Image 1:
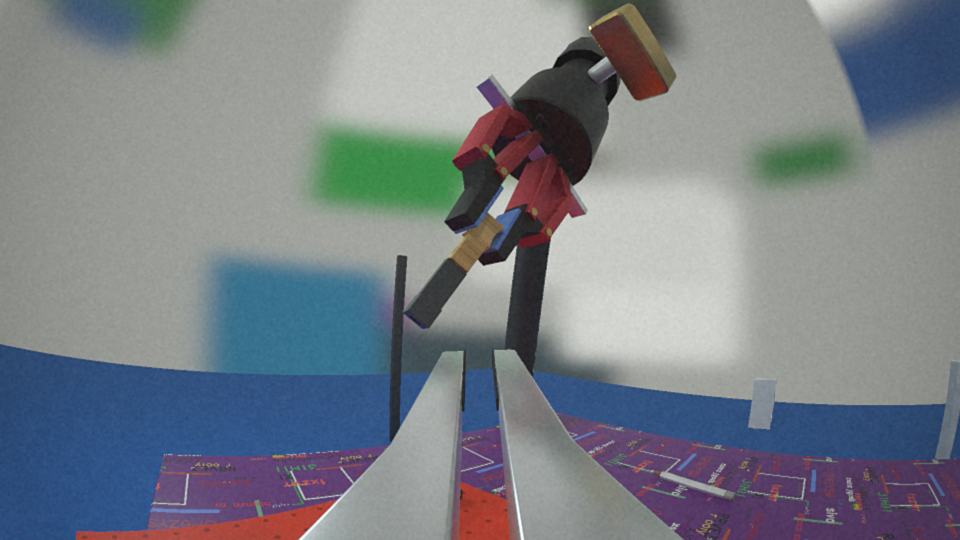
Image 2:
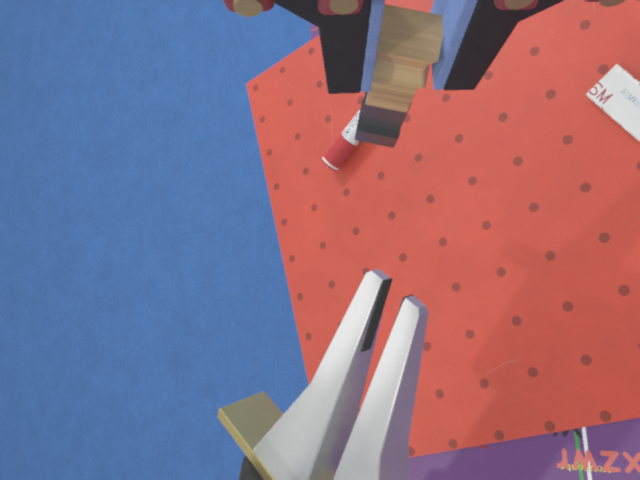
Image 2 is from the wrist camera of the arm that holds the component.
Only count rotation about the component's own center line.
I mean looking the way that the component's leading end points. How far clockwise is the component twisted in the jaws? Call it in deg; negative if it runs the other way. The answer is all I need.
13.4
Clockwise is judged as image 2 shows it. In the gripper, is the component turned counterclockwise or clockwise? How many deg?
13.4° clockwise
